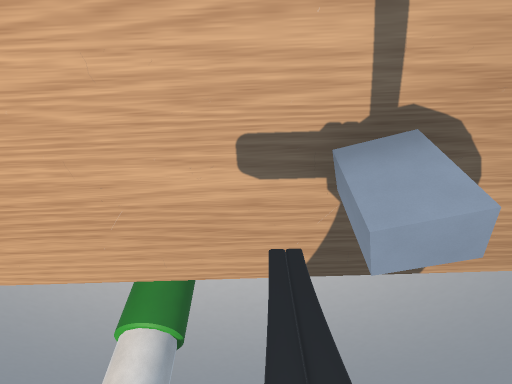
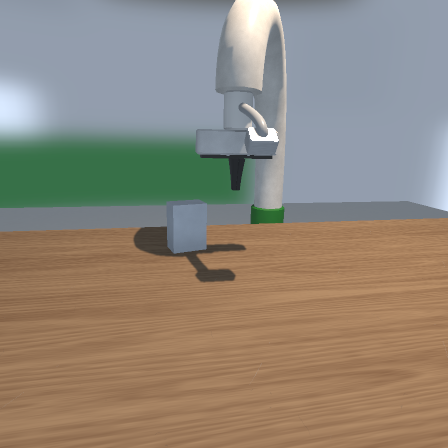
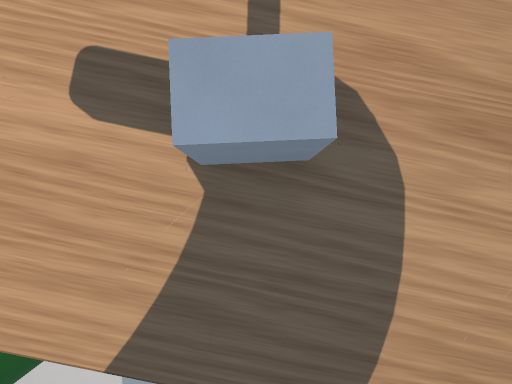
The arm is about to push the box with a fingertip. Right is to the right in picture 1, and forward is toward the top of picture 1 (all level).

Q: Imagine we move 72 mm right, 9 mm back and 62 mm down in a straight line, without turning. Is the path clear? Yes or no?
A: No
